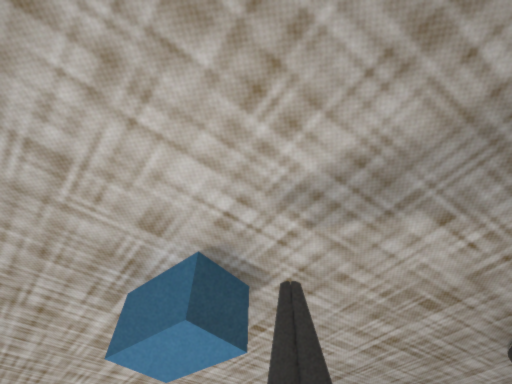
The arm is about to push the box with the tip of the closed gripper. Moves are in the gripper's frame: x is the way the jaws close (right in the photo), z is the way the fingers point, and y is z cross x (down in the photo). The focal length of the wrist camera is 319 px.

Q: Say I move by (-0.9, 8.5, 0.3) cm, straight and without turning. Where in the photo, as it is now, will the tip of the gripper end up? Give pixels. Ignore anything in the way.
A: (269, 363)

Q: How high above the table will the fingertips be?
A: 2.9 cm

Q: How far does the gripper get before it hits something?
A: All the way
